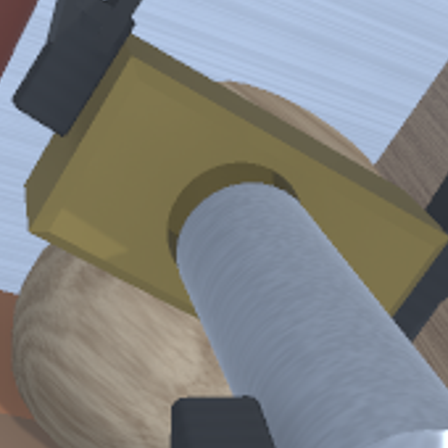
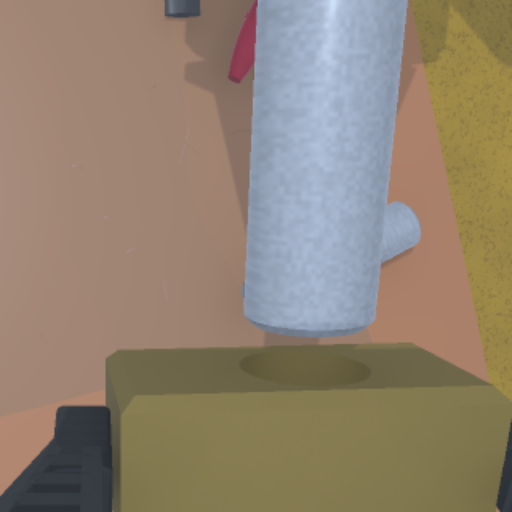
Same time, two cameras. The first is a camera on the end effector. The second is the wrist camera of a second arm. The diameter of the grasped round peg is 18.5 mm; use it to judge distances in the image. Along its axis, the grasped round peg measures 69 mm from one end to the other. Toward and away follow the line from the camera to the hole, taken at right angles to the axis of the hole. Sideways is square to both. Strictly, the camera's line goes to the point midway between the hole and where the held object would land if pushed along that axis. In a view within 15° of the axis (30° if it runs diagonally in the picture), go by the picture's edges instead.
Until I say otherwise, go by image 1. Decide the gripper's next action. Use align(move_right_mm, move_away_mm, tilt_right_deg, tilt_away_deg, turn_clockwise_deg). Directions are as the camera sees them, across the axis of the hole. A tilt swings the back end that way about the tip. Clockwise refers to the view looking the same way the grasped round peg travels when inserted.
align(0.1, 0.0, -1, 0, 0)

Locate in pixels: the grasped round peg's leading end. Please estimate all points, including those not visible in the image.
[243, 246]

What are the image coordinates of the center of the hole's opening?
[235, 228]

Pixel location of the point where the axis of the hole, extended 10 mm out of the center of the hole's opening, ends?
[249, 255]

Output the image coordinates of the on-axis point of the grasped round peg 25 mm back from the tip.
[288, 321]

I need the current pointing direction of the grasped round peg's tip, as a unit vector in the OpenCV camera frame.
[-0.07, -0.42, 0.90]

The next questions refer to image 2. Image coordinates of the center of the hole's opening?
[303, 367]

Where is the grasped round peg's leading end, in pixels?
[307, 323]

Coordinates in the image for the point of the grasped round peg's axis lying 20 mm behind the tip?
[317, 182]

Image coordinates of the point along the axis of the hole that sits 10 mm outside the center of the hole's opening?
[308, 300]

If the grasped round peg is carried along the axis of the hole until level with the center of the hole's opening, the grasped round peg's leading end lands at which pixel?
[303, 366]

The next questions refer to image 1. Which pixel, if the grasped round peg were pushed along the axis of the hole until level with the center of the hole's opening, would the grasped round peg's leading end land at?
[234, 229]
